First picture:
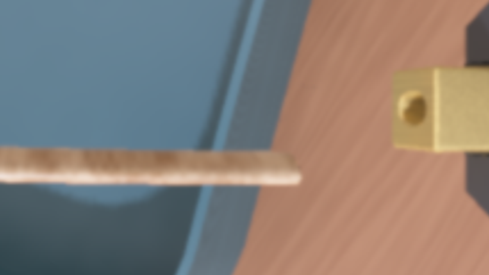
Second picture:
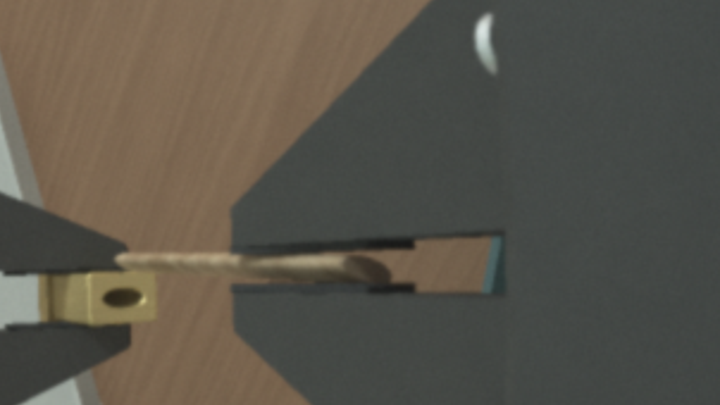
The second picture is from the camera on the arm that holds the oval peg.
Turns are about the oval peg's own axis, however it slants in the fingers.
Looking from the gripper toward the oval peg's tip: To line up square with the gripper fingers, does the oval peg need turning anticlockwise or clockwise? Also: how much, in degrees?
Anticlockwise, 14°

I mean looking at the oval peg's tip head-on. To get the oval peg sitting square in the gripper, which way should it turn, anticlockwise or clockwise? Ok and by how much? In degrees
Clockwise, 14°

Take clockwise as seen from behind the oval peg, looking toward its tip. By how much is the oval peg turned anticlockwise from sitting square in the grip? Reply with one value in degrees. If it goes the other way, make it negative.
-14

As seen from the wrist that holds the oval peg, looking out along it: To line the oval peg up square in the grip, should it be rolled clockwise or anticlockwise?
Anticlockwise
